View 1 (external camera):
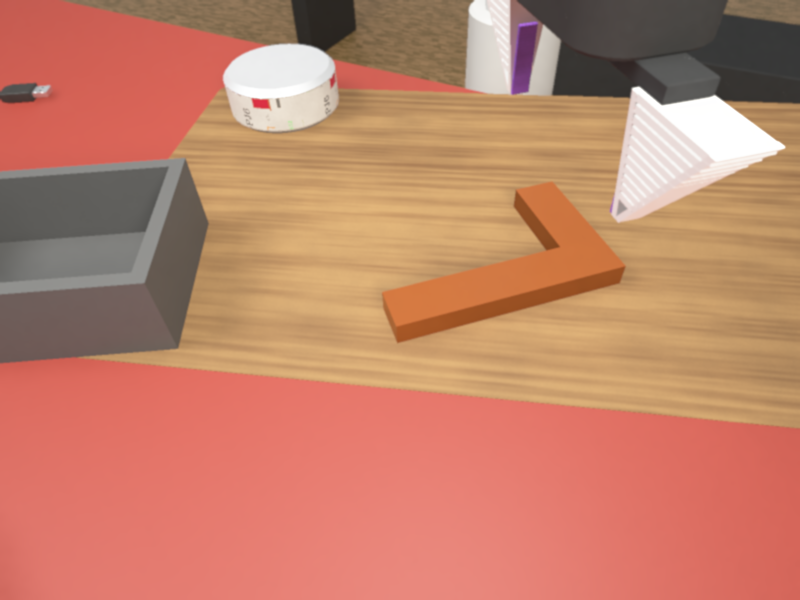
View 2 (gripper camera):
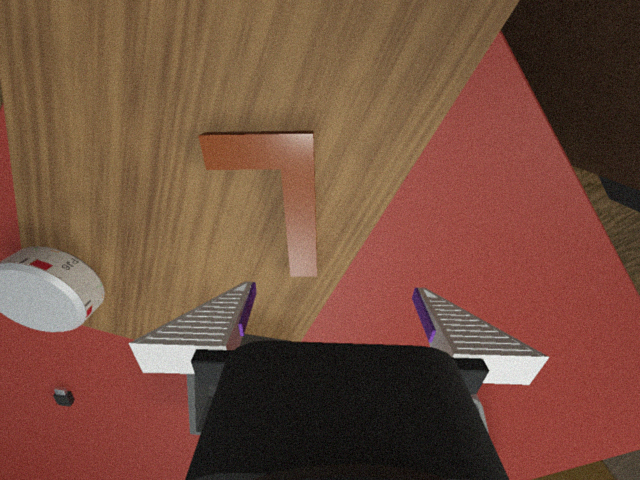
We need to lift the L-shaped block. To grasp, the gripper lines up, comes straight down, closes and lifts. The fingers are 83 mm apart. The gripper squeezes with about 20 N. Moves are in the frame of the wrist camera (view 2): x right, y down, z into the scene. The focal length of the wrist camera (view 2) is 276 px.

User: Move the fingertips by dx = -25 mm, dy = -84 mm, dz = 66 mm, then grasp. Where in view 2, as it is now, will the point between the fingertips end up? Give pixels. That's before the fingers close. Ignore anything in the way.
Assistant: [297, 165]

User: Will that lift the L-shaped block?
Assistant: No.

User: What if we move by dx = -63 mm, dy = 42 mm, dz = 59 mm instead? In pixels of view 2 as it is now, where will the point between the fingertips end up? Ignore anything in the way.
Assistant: [246, 332]

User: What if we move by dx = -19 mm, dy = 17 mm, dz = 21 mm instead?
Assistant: [301, 311]
